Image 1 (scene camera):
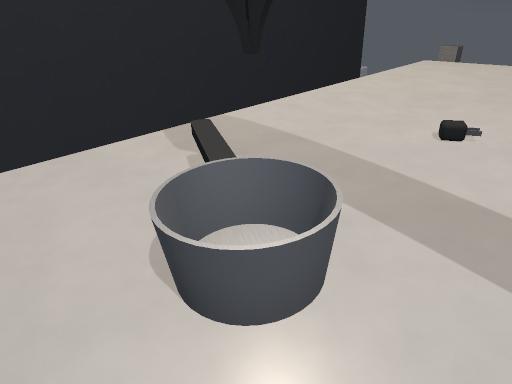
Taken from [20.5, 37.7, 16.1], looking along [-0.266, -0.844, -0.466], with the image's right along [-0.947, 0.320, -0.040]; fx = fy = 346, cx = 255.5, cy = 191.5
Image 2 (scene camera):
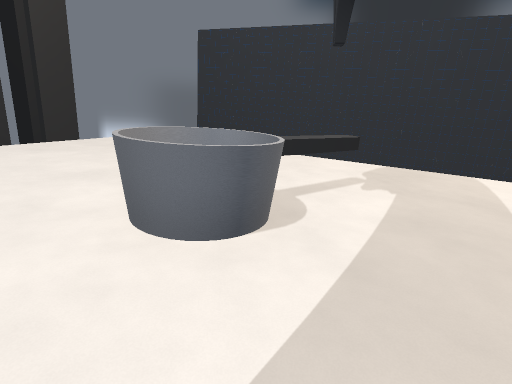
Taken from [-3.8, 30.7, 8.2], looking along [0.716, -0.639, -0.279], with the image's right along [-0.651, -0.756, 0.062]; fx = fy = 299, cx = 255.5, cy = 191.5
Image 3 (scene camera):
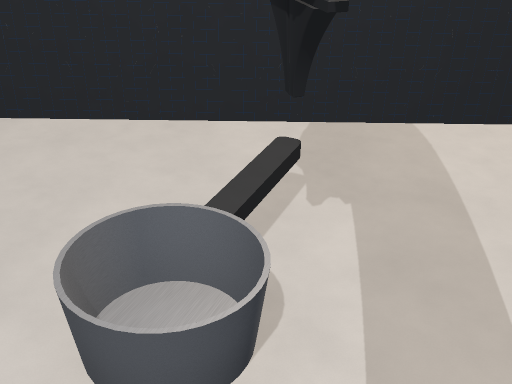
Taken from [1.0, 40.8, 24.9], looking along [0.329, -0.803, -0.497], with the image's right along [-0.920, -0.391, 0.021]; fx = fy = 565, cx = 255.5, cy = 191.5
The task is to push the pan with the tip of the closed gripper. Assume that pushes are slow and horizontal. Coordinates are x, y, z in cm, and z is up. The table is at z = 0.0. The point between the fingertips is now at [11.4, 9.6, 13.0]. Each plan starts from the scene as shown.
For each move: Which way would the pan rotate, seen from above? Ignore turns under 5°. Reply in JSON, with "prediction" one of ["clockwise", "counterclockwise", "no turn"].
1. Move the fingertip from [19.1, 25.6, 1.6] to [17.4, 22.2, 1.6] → {"prediction": "no turn"}
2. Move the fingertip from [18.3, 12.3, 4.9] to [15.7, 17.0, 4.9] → {"prediction": "no turn"}
